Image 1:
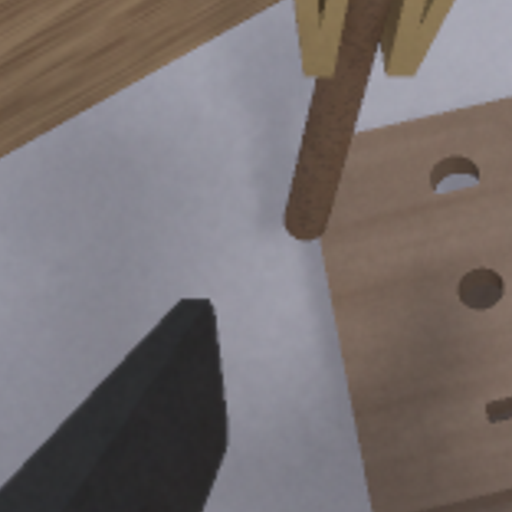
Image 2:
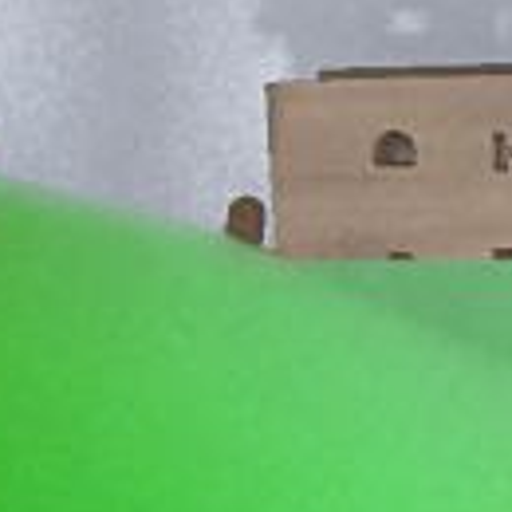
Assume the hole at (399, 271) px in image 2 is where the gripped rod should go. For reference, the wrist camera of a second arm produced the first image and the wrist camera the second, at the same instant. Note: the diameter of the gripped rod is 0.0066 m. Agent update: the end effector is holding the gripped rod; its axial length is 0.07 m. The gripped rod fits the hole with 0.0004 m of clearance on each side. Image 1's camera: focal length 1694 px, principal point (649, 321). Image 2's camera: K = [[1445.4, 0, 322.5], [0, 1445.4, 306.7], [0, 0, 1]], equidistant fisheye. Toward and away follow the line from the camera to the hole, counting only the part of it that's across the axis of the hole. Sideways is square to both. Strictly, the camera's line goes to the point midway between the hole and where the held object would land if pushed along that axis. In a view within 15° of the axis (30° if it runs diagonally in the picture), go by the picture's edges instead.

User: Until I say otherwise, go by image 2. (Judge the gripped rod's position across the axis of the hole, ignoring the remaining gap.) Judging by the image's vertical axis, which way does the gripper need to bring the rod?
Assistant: Down
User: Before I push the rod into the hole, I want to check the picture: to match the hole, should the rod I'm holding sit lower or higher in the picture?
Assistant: lower
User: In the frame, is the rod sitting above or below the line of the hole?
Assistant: Above
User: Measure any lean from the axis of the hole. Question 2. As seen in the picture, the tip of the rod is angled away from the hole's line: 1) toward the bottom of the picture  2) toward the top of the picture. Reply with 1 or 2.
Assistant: 2
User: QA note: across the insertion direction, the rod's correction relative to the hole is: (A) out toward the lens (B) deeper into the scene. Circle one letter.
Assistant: A
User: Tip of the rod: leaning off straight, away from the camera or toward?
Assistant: Away
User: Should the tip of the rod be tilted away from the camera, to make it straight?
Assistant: No
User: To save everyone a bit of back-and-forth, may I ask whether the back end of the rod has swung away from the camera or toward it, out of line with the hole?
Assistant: Toward
